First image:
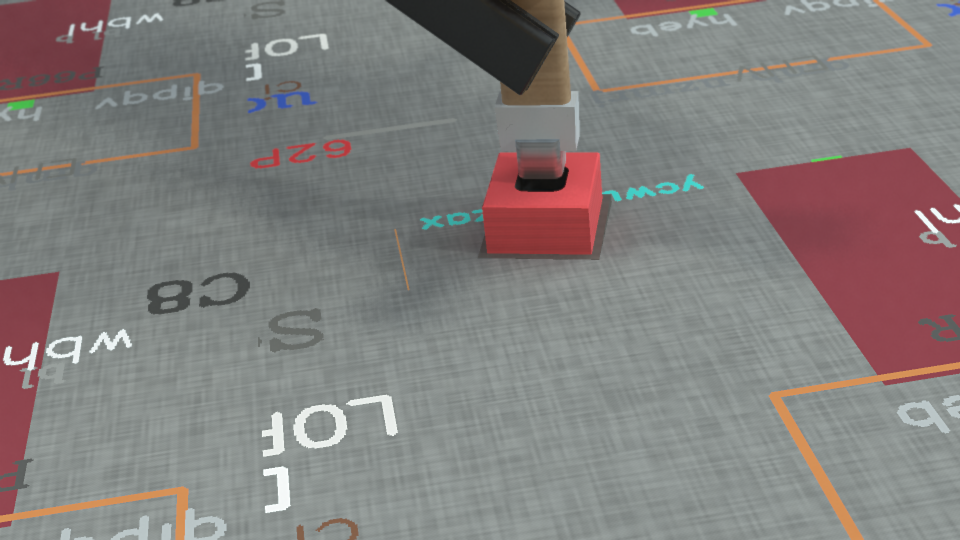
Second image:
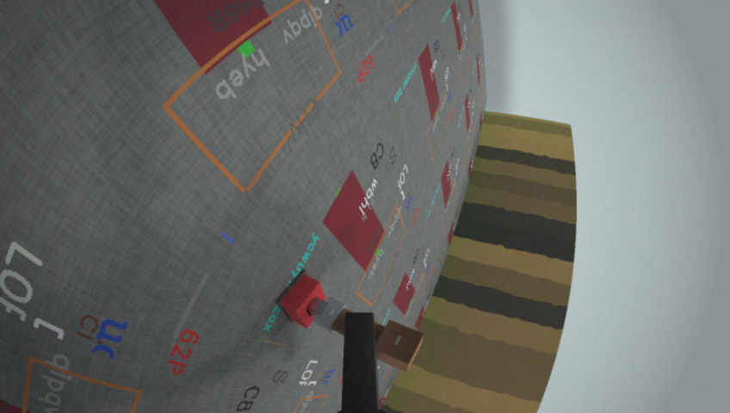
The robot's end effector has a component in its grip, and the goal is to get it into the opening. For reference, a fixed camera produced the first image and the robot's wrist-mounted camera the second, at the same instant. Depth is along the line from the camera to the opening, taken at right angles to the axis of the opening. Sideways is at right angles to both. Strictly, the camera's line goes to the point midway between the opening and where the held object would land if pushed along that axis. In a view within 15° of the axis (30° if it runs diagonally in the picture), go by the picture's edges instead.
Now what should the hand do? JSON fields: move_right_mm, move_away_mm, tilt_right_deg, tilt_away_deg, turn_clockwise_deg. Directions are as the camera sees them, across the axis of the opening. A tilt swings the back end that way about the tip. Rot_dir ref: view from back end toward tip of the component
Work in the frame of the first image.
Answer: {"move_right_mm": -0.3, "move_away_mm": -2.3, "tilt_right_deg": 0, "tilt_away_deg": 0, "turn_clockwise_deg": 0}
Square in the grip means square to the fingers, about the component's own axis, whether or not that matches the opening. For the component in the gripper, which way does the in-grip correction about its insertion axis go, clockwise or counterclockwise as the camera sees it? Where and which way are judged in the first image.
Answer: clockwise
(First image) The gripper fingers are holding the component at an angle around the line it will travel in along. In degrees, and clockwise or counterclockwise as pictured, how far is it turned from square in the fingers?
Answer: 16 degrees, counterclockwise
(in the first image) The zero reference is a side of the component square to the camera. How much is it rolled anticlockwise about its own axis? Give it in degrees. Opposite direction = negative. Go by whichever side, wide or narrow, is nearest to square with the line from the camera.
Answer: -10
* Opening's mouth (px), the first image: [541, 178]
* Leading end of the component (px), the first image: [542, 168]
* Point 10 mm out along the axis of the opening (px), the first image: [538, 139]
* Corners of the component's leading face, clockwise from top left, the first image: [524, 157], [566, 157], [561, 179], [518, 179]
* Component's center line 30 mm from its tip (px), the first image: [531, 46]
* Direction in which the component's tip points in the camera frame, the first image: [0.10, 0.82, 0.56]
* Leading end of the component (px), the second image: [314, 305]
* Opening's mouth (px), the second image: [313, 306]
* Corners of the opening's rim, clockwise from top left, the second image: [316, 294], [320, 304], [310, 317], [305, 309]
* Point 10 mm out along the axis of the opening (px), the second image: [326, 313]
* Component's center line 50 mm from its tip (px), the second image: [389, 342]
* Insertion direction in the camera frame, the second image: [-0.85, -0.26, 0.45]
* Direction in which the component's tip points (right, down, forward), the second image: [-0.85, -0.26, 0.45]
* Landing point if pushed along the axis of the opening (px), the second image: [312, 304]
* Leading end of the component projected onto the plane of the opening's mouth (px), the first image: [542, 172]
